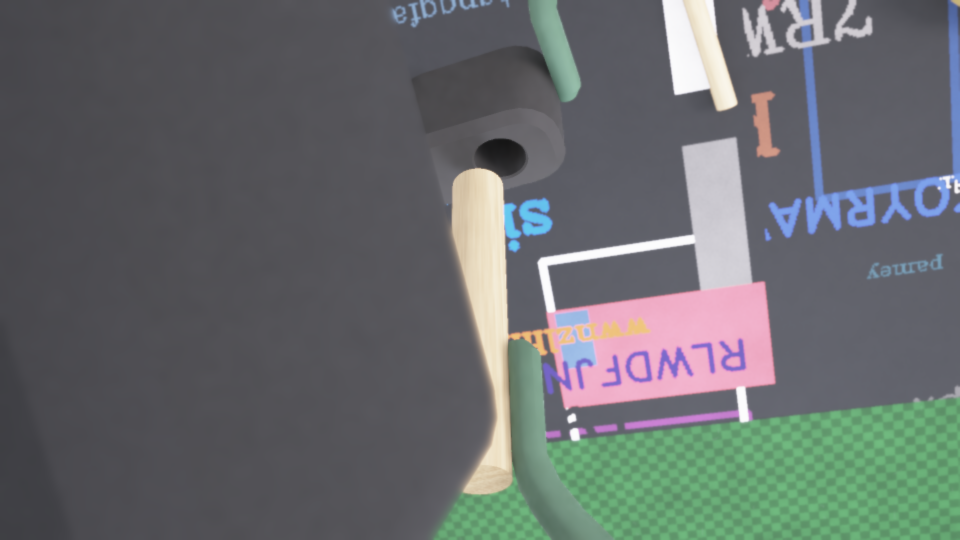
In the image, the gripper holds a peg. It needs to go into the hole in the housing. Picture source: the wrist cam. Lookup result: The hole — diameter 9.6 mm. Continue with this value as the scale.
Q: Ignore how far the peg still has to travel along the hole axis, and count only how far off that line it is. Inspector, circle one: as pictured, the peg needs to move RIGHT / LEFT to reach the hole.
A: Right
